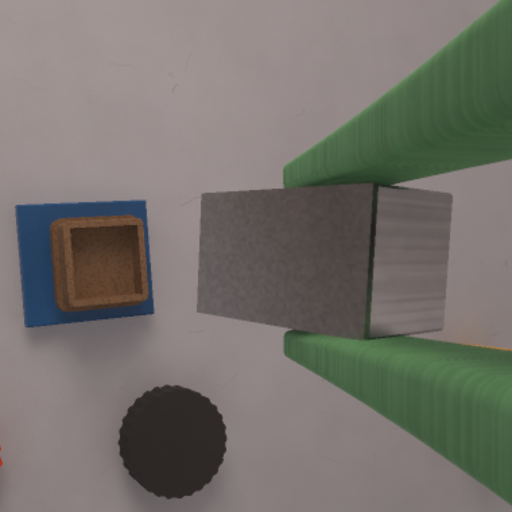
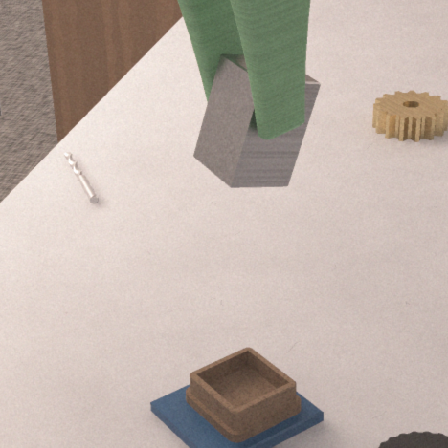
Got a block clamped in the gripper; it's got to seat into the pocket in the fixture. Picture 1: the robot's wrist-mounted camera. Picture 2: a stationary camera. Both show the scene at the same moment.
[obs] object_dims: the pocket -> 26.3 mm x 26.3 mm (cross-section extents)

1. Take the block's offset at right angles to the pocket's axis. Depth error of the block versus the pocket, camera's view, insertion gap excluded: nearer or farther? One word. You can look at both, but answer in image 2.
nearer
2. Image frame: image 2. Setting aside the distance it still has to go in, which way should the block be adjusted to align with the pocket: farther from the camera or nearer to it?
Farther
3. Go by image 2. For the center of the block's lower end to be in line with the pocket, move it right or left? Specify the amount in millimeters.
0 mm
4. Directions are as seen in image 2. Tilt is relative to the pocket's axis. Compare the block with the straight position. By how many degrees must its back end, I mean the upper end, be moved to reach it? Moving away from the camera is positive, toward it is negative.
-5.0°
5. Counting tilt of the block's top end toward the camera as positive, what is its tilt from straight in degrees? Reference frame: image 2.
-5.0°
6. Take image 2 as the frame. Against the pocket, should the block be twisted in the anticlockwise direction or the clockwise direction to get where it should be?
anticlockwise
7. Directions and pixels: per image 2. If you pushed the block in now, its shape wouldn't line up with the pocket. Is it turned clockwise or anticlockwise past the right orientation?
It's turned clockwise past it.
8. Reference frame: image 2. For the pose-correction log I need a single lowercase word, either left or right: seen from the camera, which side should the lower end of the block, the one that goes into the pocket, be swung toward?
right
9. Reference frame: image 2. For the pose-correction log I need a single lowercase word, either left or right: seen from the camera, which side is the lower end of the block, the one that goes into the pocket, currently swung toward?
left
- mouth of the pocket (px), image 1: [107, 261]
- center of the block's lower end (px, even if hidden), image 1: [238, 253]
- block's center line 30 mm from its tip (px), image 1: [363, 260]
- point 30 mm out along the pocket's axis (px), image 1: [136, 259]
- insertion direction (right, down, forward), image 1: [-0.33, 0.00, 0.94]
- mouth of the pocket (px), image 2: [242, 378]
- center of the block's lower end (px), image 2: [239, 172]
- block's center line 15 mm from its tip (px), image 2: [251, 133]
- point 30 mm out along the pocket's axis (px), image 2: [241, 316]
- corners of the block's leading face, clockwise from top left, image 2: [194, 158], [248, 157], [285, 186], [230, 188]
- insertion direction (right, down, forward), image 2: [0.08, 0.87, 0.49]
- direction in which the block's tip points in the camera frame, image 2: [-0.21, 0.88, 0.43]
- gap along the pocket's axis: 92 mm
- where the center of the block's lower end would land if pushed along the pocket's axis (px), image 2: [243, 379]
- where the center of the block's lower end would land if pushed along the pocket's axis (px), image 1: [106, 264]
